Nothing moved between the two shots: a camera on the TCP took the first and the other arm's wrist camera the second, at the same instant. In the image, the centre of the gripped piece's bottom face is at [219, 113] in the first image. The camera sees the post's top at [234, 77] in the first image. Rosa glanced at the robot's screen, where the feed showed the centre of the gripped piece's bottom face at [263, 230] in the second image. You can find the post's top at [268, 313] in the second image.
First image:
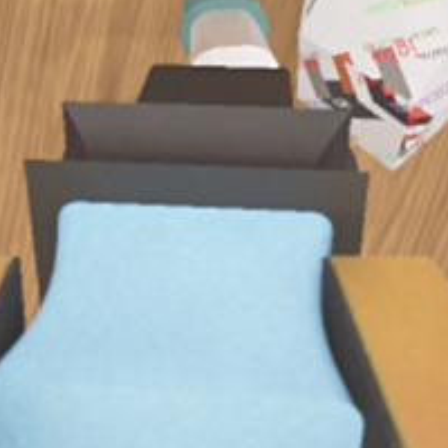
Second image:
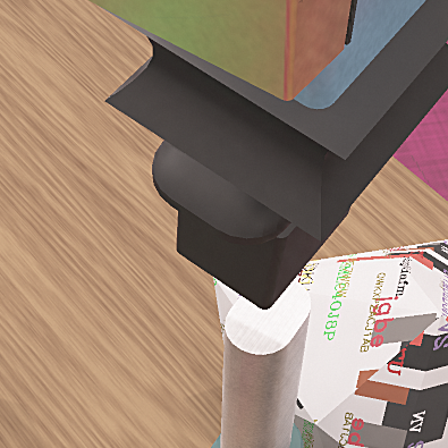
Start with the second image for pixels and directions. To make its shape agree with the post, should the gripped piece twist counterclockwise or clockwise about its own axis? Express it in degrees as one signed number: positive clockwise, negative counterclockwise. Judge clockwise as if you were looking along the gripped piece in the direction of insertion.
-4
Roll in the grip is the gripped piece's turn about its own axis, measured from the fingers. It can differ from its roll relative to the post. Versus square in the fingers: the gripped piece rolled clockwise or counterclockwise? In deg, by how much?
0°
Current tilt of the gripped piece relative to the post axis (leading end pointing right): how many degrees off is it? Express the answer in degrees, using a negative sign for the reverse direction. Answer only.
-4
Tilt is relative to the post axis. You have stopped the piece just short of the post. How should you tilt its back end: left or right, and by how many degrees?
Left, 4°
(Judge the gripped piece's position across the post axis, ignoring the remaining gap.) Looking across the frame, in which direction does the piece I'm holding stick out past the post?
To the left.
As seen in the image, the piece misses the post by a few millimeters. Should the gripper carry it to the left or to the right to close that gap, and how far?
To the right, 1.9 mm
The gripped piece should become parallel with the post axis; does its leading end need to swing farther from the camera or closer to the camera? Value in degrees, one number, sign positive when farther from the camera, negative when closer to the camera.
-8
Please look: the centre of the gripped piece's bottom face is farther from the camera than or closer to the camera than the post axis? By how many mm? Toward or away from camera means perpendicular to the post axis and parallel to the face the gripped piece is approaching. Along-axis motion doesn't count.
closer, 3.4 mm
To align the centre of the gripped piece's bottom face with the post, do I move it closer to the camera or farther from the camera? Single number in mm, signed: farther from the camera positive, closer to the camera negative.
3.4
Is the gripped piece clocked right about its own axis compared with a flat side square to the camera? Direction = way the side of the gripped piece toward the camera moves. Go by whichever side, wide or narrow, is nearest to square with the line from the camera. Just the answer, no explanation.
no
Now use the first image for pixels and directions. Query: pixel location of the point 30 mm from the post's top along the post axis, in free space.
[243, 118]
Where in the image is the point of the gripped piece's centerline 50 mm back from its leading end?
[193, 293]
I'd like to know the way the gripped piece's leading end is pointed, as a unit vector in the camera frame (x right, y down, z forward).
[0.09, -0.42, 0.90]
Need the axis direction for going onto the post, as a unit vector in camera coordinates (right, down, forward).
[0.01, -0.31, 0.95]
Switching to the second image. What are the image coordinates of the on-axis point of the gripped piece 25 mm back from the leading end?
[283, 129]
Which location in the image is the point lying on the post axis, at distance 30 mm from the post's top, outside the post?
[279, 200]
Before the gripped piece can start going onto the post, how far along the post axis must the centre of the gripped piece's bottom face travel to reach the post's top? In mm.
26.6 mm
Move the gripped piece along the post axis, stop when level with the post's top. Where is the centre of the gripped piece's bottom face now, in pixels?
[256, 328]
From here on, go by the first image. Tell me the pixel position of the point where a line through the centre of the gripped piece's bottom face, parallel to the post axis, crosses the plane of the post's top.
[215, 77]
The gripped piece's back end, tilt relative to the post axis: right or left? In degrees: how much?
left, 5°
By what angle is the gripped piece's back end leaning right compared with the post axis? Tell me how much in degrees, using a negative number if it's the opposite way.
-5
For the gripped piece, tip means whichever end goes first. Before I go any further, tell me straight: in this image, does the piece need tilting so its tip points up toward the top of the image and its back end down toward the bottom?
No
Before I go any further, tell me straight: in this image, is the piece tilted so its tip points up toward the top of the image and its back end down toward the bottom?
Yes
